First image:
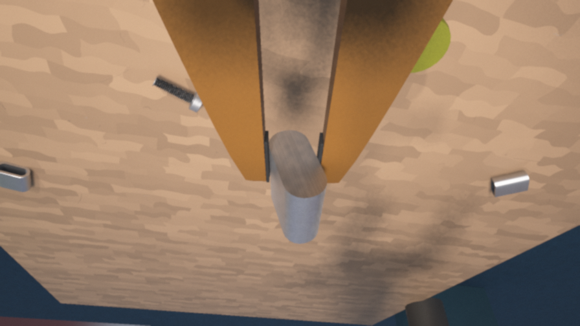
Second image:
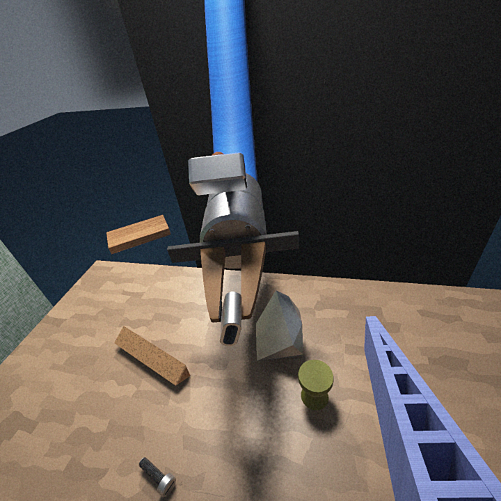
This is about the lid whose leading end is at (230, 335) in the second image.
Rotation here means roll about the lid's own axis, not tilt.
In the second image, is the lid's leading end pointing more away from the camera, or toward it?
Toward

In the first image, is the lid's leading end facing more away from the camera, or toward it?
Away

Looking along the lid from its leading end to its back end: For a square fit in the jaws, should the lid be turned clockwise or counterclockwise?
Counterclockwise
